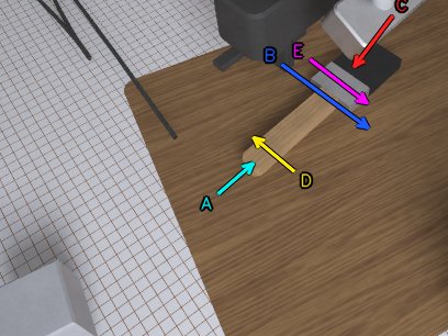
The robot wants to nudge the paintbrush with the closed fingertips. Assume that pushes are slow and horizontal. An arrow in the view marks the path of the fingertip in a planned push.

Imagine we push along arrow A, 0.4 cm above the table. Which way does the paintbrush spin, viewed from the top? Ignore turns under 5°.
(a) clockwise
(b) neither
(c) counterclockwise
b
